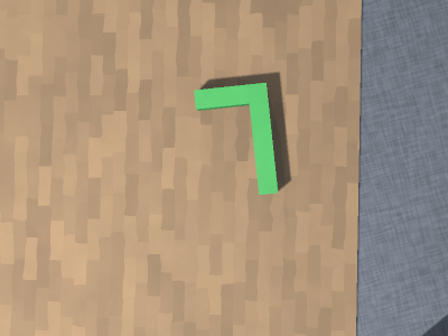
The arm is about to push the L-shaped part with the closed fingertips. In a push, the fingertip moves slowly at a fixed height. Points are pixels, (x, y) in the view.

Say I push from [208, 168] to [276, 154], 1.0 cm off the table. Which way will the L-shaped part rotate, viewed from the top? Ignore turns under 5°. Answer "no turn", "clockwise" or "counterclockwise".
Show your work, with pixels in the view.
In the view, it goes mostly right.
The center of mass is at [249, 125].
The push's line passes below the center of mass.
Pushing right, below the center of mass, turns it counterclockwise.
Answer: counterclockwise
